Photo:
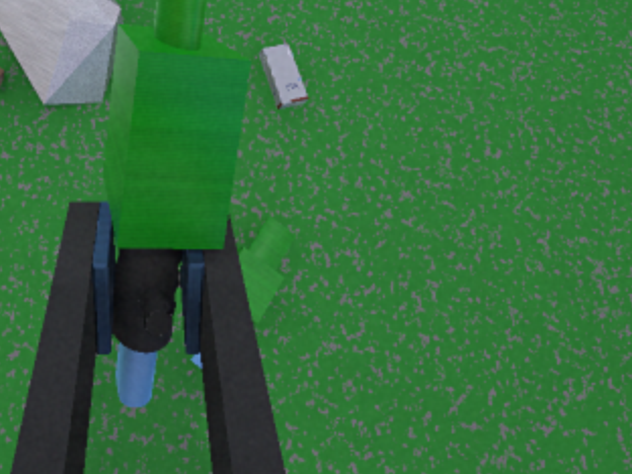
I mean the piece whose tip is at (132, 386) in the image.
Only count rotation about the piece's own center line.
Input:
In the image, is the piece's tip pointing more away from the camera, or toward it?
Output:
away

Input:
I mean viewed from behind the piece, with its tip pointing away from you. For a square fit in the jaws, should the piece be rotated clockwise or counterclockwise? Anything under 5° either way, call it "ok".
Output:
clockwise
